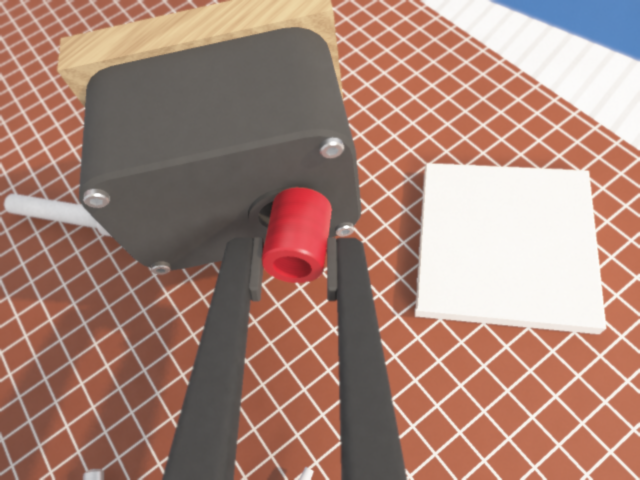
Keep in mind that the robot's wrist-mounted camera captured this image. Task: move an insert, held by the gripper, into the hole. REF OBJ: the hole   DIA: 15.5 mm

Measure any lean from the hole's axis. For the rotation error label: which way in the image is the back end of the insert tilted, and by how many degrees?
Left, 15.4°

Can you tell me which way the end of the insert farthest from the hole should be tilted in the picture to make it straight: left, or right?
Right

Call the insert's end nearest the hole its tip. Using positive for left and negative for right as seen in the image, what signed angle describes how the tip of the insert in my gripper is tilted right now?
-15.4°

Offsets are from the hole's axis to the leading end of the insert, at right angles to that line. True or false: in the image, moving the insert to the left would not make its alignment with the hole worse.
True

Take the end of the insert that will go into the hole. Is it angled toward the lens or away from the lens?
Away from the lens

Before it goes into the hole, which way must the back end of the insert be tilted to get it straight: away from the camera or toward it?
The back end must be tilted 7.6° away from the camera.

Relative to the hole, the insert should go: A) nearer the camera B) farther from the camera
B

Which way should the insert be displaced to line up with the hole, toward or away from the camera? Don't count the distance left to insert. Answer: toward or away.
away
